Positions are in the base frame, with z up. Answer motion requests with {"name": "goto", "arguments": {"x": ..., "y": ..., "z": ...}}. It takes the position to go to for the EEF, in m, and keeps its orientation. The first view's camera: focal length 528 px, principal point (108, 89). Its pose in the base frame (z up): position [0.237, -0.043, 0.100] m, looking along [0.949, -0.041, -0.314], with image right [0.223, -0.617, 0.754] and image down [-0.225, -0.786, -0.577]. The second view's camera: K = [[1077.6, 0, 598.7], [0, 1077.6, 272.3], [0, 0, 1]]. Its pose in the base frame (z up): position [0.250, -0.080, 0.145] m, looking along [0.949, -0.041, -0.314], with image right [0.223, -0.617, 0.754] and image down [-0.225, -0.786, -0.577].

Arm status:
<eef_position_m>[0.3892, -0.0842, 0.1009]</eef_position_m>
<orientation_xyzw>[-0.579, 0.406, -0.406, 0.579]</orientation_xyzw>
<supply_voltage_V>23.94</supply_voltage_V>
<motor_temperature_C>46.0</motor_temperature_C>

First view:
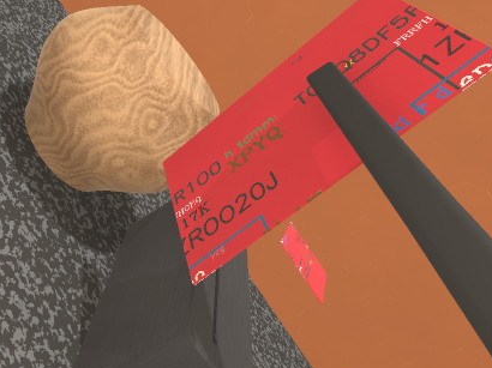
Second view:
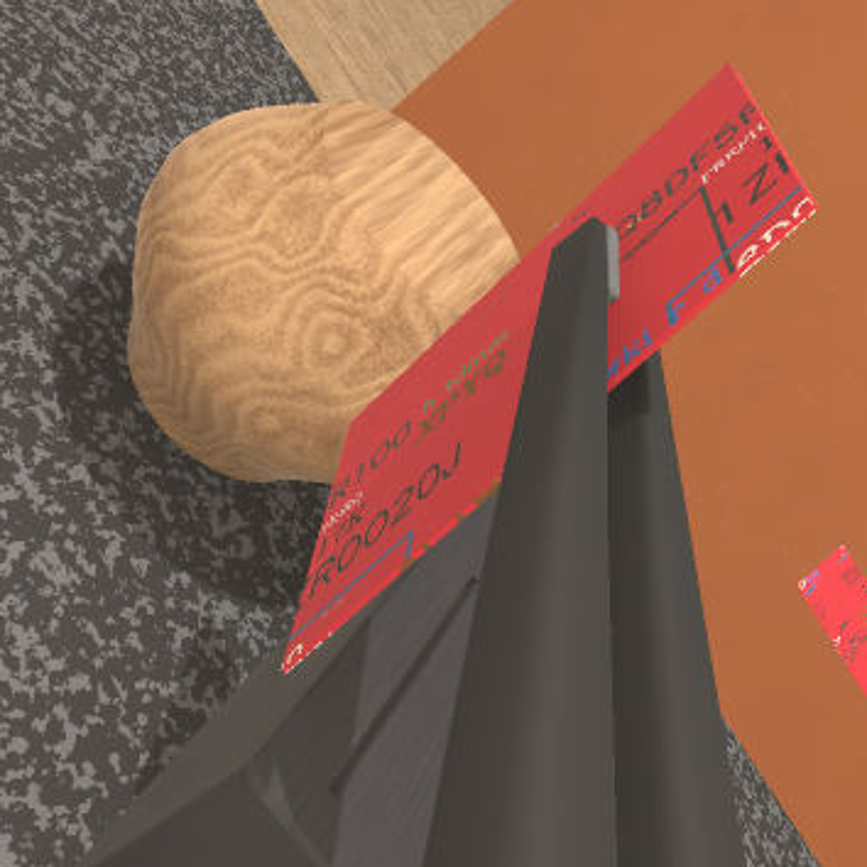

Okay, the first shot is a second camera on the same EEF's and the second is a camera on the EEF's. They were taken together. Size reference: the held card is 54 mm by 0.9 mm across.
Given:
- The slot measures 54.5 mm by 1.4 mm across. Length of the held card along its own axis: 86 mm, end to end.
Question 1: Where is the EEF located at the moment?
[0.3892, -0.0842, 0.1009]
